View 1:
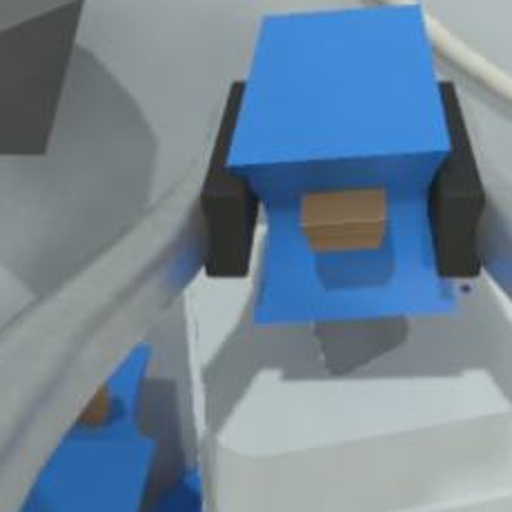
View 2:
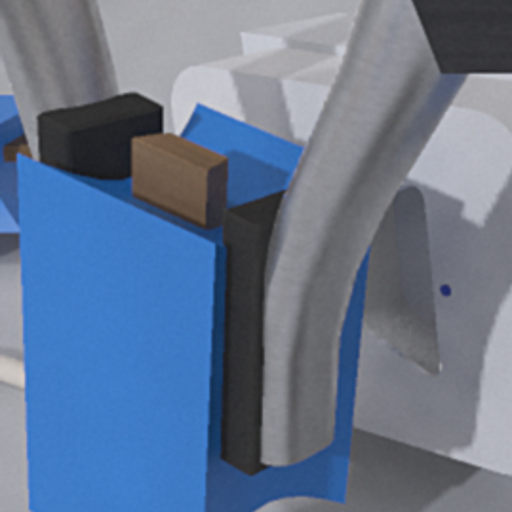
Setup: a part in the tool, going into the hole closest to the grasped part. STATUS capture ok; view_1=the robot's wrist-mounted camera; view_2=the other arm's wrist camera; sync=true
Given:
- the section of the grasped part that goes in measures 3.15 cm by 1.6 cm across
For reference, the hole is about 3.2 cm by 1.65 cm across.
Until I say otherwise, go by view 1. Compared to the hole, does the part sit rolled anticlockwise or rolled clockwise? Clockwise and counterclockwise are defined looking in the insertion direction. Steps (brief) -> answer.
Across its leading end, its midline runs from (316, 259) to (400, 253)
Matched to the hole, that would run from (317, 265) to (399, 247)
So it's rolled about 14° clockwise
=> clockwise

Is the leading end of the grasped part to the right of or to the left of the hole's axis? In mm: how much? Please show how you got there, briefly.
Leading end at (358, 256), hole at (354, 307)
Gap along the axis ≈ 13.8 mm
Pushed straight in, it lands at (358, 317)
Its miss has a component of 3.7 px to the right
Scale that way ≈ 5.31 px/mm
Offset = 3.7 / 5.31 = 0.7 mm
=> right, 0.7 mm

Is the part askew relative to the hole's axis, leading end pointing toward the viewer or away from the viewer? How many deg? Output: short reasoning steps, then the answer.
If it were straight, the part would be seen about 53° from end-on
It's seen about 52° from end-on
Its rear end leans 53 - 52 = 1° toward the viewer, so its leading end points away from the viewer
=> away, 1°

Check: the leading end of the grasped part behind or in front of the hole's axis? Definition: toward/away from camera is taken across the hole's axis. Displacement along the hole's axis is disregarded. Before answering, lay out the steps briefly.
View 1: leading end at (358, 256), hole at (354, 307)
View 2: leading end at (323, 287), hole at (391, 276)
Let g be the gap along the axis, d the offset away from view 1's camera, and s the offset to the right in view 1
s ≈ 0.7 mm
In view 1 it looks 8.7 mm out along the axis: 0.77 g + 0.64 d = 8.7
In view 2 it looks -2.6 mm across the axis (down is positive): 0.75 d - 0.67 s = -2.6
Solving: g = 13.7 mm, d = -2.8 mm
=> in front

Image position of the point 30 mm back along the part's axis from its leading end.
(344, 111)

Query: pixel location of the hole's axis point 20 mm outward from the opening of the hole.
(355, 218)

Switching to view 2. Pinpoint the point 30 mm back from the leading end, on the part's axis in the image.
(162, 365)

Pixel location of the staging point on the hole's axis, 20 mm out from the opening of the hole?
(292, 319)

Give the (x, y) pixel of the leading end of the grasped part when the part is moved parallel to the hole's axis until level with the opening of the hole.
(389, 259)

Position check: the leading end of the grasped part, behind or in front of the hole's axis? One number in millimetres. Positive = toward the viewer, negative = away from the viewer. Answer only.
1.3

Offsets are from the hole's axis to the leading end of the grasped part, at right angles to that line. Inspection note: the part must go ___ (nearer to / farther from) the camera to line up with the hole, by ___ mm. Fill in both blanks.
Farther from, 1.3 mm
